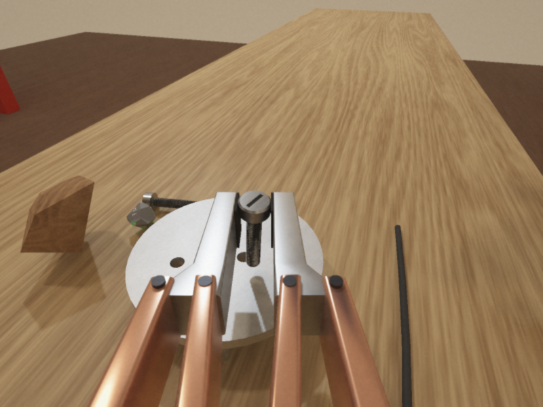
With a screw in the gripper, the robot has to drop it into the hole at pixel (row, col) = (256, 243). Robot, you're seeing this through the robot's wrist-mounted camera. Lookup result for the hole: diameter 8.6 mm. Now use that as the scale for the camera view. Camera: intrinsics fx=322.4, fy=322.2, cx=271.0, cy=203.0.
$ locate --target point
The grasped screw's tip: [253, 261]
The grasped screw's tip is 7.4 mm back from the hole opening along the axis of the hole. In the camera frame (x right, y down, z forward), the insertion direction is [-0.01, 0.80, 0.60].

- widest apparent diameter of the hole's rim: 15 px
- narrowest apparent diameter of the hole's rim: 10 px
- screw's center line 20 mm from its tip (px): [253, 238]
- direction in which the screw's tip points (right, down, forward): [-0.06, 0.72, 0.69]
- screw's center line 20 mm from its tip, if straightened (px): [252, 234]
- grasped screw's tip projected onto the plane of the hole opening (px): [253, 270]

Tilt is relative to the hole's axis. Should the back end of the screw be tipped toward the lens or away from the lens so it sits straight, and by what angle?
Away from the lens, 7°

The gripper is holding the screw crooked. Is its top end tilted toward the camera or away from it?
toward

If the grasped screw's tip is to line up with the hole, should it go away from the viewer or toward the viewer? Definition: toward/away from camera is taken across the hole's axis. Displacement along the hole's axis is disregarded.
away

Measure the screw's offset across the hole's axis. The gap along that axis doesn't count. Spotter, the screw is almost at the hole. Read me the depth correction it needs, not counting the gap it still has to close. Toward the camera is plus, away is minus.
-11.2 mm

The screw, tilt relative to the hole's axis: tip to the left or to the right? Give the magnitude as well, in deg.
left, 2°

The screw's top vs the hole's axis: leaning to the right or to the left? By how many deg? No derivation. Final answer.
right, 2°
